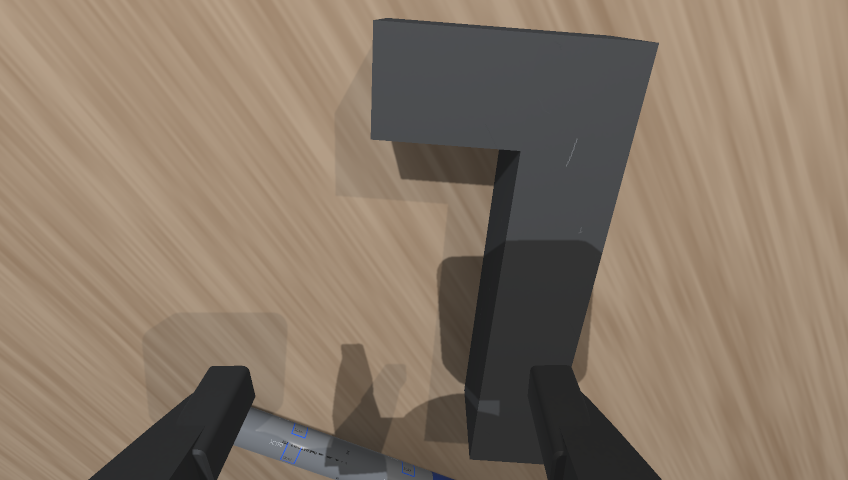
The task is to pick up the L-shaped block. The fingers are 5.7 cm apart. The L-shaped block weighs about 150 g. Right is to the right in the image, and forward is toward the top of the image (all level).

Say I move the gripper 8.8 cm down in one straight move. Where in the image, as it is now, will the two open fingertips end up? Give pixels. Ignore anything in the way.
(334, 215) and (486, 214)

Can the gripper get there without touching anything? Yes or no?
No
